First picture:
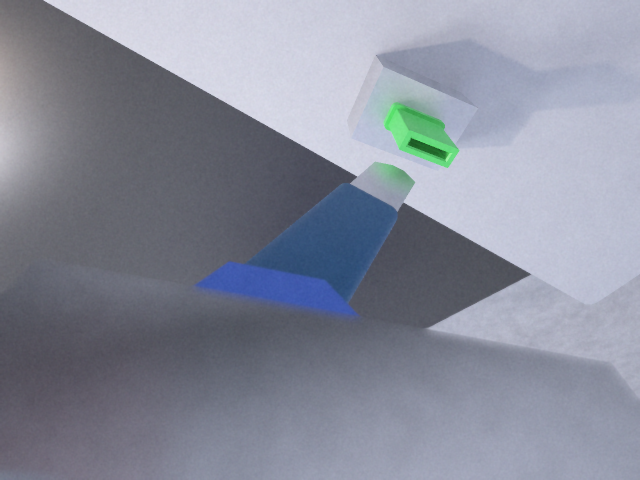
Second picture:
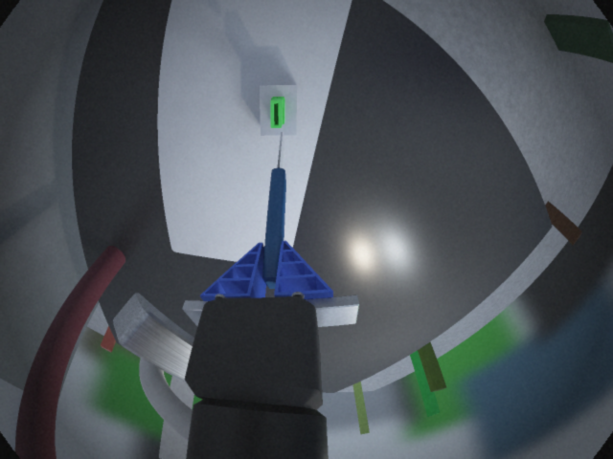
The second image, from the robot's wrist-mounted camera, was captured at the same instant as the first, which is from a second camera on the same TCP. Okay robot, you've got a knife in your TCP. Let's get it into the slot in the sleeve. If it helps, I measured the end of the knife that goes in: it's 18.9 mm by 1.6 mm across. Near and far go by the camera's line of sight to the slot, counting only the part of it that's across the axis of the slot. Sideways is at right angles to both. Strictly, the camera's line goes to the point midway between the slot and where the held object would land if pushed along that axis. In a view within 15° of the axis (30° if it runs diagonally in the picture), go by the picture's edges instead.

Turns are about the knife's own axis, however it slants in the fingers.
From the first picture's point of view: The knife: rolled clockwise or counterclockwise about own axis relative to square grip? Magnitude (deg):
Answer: clockwise, 5.1°
